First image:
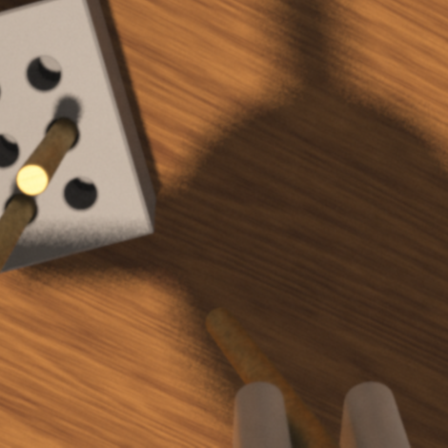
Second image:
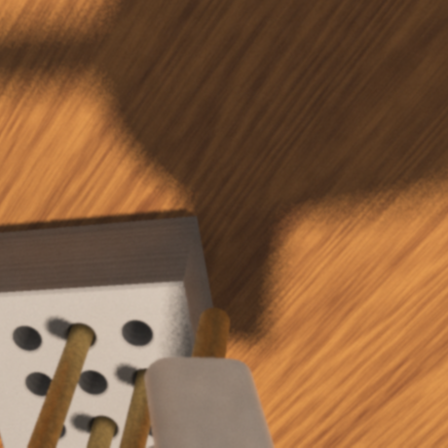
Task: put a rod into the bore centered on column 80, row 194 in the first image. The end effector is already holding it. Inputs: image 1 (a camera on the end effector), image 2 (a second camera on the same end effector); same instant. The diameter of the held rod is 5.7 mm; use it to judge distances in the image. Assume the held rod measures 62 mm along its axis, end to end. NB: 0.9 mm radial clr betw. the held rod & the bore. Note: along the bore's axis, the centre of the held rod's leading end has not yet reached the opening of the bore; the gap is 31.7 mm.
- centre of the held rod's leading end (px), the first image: (219, 321)
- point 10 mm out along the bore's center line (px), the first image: (75, 205)
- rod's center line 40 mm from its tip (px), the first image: (291, 417)
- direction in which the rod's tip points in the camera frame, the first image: [-0.22, -0.19, 0.96]
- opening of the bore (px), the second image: (136, 334)
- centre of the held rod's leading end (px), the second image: (214, 321)
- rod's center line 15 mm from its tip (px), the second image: (209, 353)
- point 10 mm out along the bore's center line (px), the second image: (130, 359)
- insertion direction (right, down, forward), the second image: [0.24, -0.41, 0.88]
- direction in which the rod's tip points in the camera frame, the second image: [0.23, -0.20, 0.95]
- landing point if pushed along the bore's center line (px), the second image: (226, 238)
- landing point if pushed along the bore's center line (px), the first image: (212, 268)
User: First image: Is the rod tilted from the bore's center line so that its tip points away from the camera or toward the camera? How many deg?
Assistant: away, 2°
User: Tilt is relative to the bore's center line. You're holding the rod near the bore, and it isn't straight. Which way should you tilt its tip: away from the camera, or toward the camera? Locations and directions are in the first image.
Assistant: toward
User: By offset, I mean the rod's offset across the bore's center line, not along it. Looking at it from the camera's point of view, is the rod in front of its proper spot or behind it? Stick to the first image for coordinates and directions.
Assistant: behind
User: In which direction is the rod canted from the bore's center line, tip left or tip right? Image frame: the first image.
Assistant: left
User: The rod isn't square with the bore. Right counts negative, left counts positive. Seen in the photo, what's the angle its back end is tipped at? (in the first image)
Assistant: -13°
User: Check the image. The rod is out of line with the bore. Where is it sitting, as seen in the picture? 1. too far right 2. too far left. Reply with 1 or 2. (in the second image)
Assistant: 1
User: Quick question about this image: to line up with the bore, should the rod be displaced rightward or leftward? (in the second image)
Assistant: It should be displaced leftward.
